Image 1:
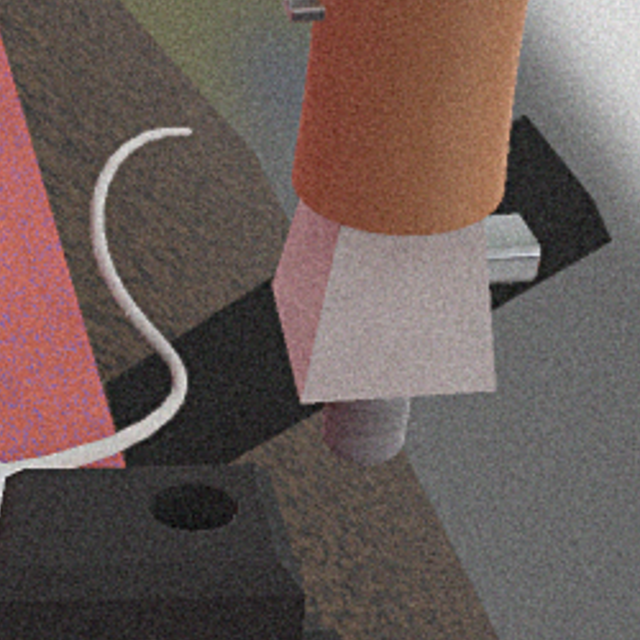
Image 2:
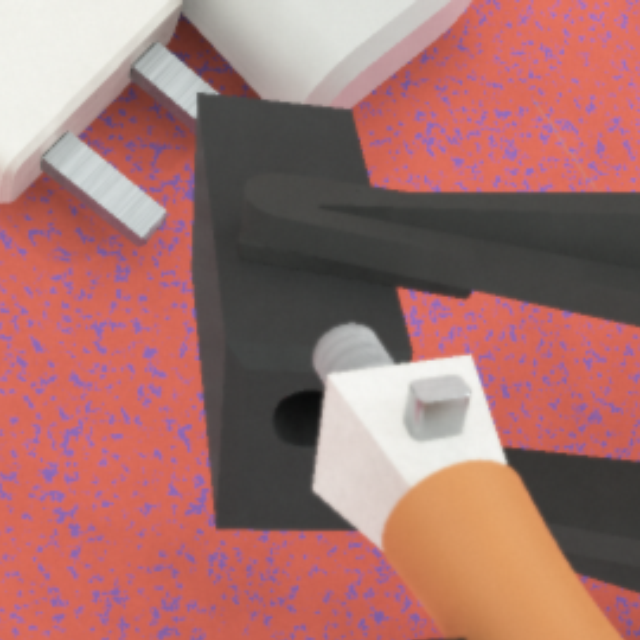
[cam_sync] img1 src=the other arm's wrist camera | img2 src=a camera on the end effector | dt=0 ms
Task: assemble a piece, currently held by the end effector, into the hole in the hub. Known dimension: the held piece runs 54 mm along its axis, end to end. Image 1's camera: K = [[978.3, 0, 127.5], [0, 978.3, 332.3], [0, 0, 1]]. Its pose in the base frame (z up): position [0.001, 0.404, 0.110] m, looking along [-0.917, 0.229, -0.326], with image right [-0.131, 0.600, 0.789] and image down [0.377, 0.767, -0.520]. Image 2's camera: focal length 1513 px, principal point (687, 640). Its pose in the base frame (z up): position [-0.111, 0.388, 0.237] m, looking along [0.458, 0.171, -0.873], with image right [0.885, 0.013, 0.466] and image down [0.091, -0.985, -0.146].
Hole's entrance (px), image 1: (192, 504)
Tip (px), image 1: (362, 436)
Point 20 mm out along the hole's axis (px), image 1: (194, 294)
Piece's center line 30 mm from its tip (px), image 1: (403, 114)
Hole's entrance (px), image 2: (309, 420)
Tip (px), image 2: (344, 350)
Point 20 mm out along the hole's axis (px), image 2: (330, 542)
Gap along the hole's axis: 7.3 mm
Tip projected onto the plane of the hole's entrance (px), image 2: (335, 309)
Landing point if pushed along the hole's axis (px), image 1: (355, 510)
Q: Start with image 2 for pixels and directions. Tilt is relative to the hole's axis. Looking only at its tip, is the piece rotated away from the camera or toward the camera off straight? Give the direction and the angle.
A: Toward the camera, 6.8°
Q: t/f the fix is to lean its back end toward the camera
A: true
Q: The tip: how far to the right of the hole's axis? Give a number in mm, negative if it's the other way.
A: 4.8
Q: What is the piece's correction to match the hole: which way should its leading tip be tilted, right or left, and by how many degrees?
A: Right, 15.6 degrees
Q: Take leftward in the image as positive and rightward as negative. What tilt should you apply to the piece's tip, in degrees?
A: -15.6°
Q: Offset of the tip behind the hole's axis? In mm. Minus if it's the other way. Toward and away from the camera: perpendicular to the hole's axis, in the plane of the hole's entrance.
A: -13.6
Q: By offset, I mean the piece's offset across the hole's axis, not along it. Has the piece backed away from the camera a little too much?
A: No
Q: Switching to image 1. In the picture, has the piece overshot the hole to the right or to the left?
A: It has overshot to the right.
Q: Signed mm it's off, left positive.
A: -14.3 mm
